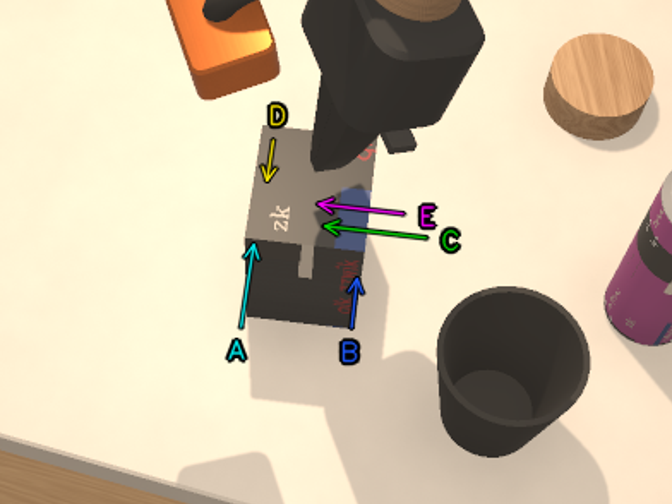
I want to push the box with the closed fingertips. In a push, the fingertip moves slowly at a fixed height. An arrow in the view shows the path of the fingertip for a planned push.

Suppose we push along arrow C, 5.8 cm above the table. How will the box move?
It slides along with almost no turn.
